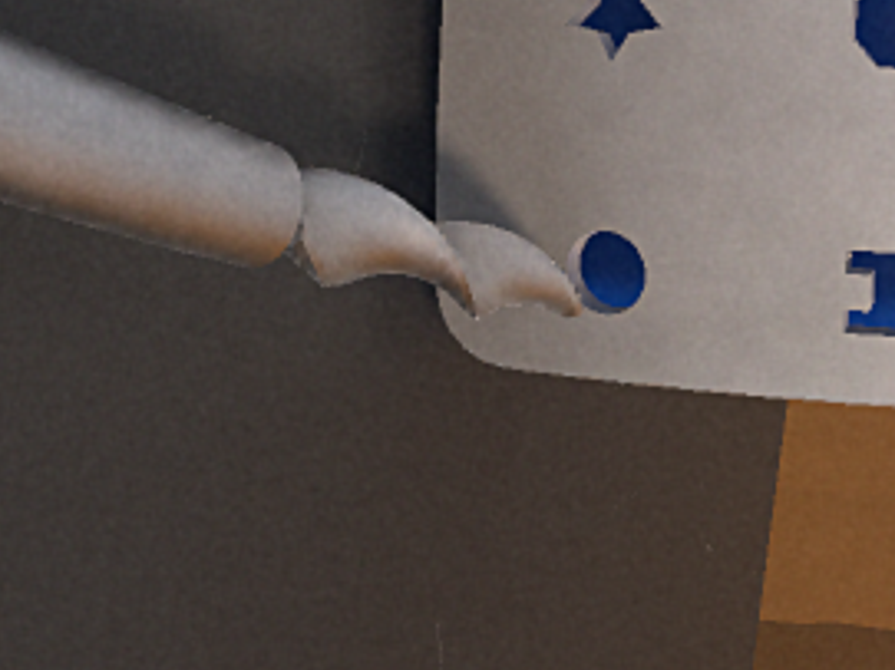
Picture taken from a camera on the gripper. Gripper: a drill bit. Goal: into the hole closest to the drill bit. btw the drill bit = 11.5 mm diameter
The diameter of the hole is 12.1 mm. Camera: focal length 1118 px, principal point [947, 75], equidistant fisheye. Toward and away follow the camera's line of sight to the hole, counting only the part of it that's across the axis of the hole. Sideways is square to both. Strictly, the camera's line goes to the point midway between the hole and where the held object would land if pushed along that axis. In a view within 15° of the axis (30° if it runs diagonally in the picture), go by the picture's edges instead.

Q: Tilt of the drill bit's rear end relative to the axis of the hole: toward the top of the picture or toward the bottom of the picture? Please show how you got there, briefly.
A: Leading end at [551, 290]
50 mm back along its center line: [316, 223]
If it were straight, that would be at [356, 382]
The difference has a component of 162.1 px toward the top of the picture
At about 10.54 px/mm, that's 162.1 / 10.54 = 15.4 mm
Its rear end leans asin(15.4 / 50) = 18° that way, so its leading end points toward the bottom of the picture
Final answer: Up
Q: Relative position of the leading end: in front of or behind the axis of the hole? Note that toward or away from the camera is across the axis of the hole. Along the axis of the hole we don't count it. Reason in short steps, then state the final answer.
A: Leading end at [551, 290], hole at [605, 272]
Gap along the axis ≈ 9.0 mm
Pushed straight in, it lands at [575, 279]
Its miss has a component of 29.7 px away from the viewer
Scale that way ≈ 6.36 px/mm
Offset = 29.7 / 6.36 = 4.7 mm
Final answer: Behind
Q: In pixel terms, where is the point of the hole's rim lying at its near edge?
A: [640, 255]
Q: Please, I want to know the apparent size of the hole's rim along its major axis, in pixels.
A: 86
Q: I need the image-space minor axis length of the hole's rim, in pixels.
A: 77
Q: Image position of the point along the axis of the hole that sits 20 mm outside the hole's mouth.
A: [551, 299]
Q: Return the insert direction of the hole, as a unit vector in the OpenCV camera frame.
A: [0.04, 0.00, 1.00]
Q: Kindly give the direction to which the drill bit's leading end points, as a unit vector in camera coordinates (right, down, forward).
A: [0.14, 0.29, 0.94]
